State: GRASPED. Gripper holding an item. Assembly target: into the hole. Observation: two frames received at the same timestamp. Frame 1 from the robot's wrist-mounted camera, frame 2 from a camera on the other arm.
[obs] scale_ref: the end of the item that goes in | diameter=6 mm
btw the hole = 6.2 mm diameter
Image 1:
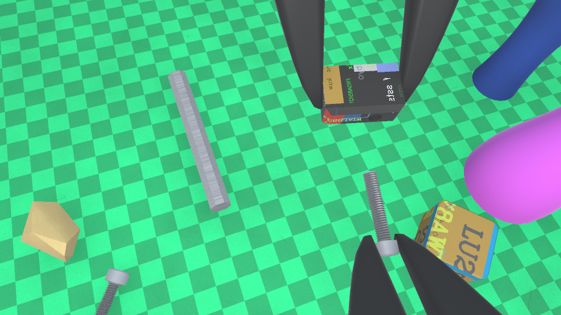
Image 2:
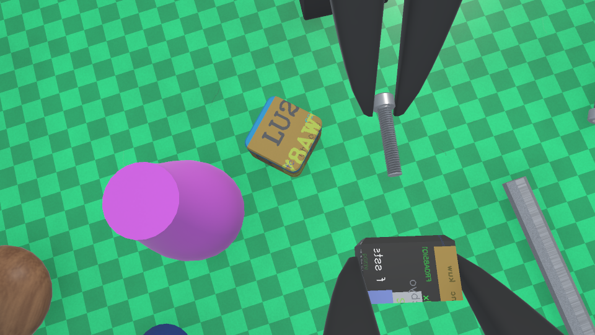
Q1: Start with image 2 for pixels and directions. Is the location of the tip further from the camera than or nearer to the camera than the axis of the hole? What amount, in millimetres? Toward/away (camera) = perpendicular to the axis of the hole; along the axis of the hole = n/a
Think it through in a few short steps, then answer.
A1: Image 2: tip at [395, 175], hole at [387, 238]
Image 1: tip at [369, 173], hole at [375, 117]
Let g be the gap along the axis, d the offset away from image 2's camera, and s the offset to the right in image 2
s ≈ 5.2 mm
In image 2 it looks 24.5 mm out along the axis: 1.0 g - 0.09 d = 24.5
In image 1 it looks -5.9 mm across the axis (right is positive): -0.55 d - 0.84 s = -5.9
Solving: g = 24.8 mm, d = 2.8 mm
Answer: Further, 2.8 mm

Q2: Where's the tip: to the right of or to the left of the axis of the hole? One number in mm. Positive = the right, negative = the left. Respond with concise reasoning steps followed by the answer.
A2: Tip at [395, 175], hole at [387, 238]
Gap along the axis ≈ 24.9 mm
Pushed straight in, it lands at [401, 237]
Its miss has a component of 14.0 px to the right
Scale that way ≈ 2.68 px/mm
Offset = 14.0 / 2.68 = 5.2 mm
Answer: 5.2

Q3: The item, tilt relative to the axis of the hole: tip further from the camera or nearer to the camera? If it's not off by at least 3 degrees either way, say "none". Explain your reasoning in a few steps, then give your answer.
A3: Tip at [395, 175]
30 mm back along its center line: [383, 106]
If it were straight, that would be at [387, 106]
The difference has a component of 0.9 px nearer to the camera
At about 0.96 px/mm, that's 0.9 / 0.96 = 0.9 mm
Its rear end leans asin(0.9 / 30) = 2° that way, so its tip points further from the camera
Answer: none

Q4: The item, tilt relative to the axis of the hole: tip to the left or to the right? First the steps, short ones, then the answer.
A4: Tip at [395, 175]
30 mm back along its center line: [383, 106]
If it were straight, that would be at [387, 106]
The difference has a component of 3.8 px to the left
At about 2.44 px/mm, that's 3.8 / 2.44 = 1.6 mm
Its rear end leans asin(1.6 / 30) = 3° that way, so its tip points to the right
Answer: Right
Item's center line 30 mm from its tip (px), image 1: [385, 244]
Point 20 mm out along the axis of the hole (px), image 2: [382, 186]
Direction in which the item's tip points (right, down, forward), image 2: [0.09, 0.96, -0.26]
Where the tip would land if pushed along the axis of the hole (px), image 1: [361, 119]
